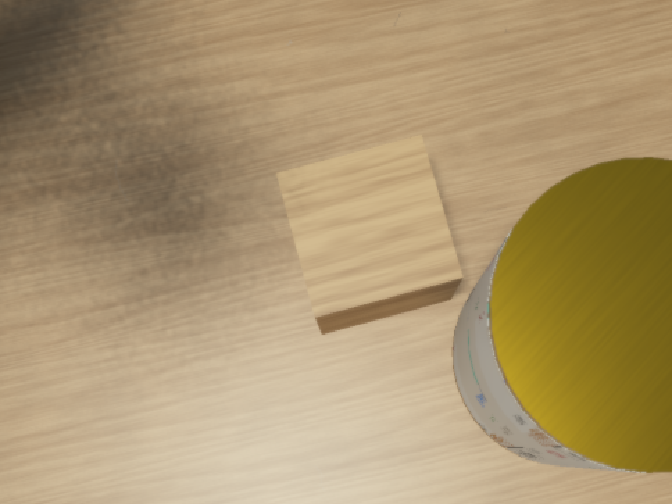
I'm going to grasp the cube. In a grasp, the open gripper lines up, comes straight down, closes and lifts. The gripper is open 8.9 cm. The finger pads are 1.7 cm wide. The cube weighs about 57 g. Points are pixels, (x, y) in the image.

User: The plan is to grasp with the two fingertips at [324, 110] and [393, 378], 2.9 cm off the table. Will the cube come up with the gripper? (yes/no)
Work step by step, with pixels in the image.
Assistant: Way in: clear.
The fingers overlap it by 1.7 cm from their tips.
Width at the pads: 4.5 cm
Once gripped, the pads press on it head-on.
Weight: about 57 g
Center of mass: [368, 240], 0.4 cm horizontally from the middle of where it's gripped
The pads can hold that.
Answer: yes
